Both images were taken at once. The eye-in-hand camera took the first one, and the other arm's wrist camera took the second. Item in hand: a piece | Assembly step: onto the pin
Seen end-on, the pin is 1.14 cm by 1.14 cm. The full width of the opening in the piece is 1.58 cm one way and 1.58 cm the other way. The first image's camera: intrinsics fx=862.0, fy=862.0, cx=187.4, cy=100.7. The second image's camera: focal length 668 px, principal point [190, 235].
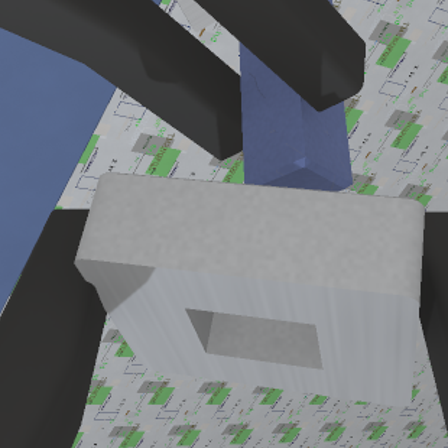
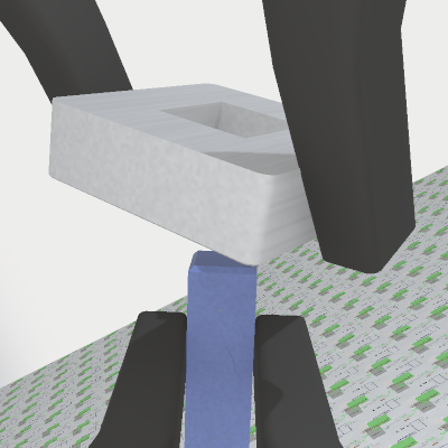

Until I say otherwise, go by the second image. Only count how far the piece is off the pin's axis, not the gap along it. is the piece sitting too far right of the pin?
no
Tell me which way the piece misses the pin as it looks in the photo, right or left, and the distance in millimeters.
Left, 0.8 millimeters
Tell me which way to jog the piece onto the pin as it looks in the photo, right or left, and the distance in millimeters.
Right, 0.8 millimeters
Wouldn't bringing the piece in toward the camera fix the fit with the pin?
No
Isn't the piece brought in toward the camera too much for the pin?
Yes
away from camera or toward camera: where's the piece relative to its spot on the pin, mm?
toward camera, 8.3 mm
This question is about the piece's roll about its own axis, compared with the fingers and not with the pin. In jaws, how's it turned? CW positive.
-6°
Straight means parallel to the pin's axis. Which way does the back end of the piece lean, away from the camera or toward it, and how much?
Toward the camera, 9 degrees.
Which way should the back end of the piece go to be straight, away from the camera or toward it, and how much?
Away from the camera, 9 degrees.
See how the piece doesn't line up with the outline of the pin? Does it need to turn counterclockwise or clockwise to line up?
counterclockwise
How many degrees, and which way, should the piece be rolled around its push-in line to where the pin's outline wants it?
34° counterclockwise.
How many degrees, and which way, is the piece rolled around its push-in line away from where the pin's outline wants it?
34° clockwise.
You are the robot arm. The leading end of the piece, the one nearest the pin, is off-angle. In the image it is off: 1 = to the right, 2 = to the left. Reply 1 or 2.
2
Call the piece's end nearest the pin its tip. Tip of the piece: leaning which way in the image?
Left
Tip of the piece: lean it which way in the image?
Right
